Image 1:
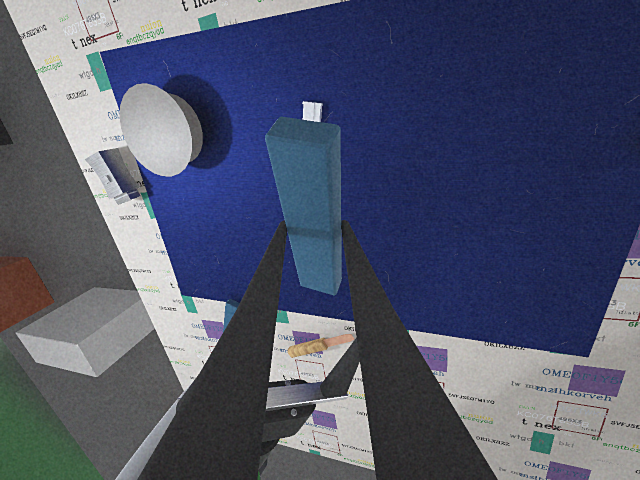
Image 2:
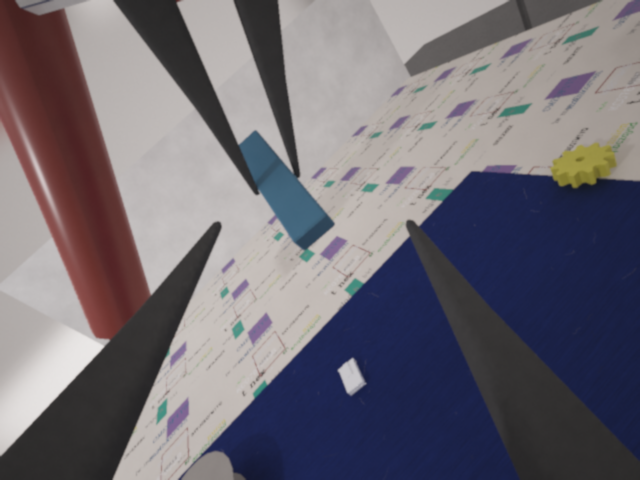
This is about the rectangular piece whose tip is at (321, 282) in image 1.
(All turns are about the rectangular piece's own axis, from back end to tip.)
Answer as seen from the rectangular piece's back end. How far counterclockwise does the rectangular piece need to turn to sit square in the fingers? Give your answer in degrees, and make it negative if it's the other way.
20
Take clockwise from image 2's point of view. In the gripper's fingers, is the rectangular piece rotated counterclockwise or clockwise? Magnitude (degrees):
20 degrees counterclockwise
